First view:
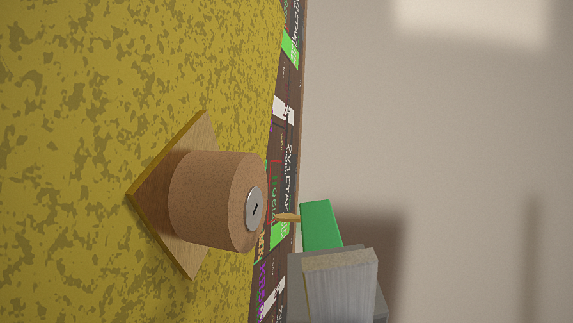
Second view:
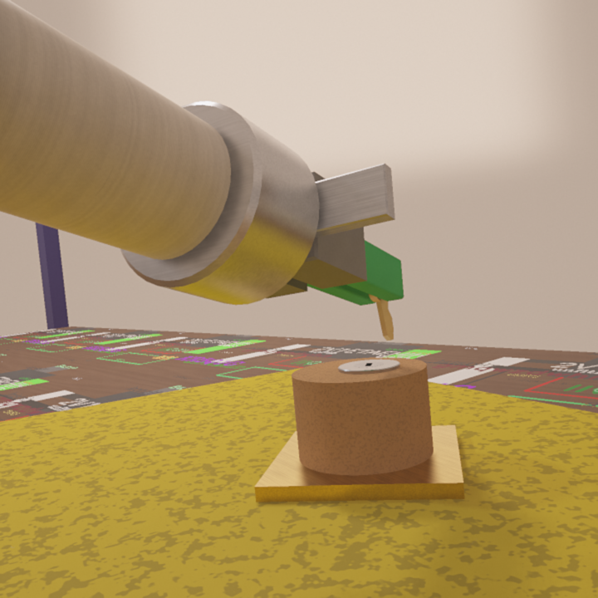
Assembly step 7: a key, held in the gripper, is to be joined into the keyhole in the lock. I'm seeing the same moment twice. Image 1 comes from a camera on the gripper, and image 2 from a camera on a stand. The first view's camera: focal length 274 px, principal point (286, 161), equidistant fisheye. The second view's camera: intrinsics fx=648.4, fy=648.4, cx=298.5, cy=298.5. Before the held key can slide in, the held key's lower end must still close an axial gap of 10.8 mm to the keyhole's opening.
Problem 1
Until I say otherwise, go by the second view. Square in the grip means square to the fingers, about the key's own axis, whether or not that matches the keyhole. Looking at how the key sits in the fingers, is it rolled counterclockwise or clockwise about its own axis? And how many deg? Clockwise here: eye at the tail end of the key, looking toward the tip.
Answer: Clockwise, 5°
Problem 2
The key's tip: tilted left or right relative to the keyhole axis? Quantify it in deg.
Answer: Right, 6°
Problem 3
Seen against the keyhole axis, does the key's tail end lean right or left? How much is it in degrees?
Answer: Left, 6°
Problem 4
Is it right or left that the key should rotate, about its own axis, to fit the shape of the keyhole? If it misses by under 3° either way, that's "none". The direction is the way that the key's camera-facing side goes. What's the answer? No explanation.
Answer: Right
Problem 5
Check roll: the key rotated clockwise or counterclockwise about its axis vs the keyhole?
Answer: Clockwise
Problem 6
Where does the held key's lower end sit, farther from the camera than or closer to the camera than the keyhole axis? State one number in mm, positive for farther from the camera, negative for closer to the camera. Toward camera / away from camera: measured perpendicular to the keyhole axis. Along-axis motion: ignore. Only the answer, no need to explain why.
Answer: 4
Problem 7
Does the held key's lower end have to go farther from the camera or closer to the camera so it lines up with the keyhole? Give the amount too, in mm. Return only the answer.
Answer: Closer, 4 mm
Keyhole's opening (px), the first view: (255, 209)
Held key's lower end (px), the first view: (275, 216)
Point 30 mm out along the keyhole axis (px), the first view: (299, 214)
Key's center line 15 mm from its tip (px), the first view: (296, 217)
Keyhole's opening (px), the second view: (368, 364)
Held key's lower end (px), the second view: (390, 339)
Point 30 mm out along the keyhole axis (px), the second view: (363, 303)
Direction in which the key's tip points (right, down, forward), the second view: [0.20, 0.98, 0.06]
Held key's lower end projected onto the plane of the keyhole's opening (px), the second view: (392, 361)
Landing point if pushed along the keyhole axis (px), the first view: (260, 214)
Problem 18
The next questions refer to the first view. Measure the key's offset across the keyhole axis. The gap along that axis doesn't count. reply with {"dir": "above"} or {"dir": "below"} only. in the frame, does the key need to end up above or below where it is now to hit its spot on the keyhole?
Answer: {"dir": "above"}
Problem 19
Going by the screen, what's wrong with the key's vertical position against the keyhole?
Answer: It's low
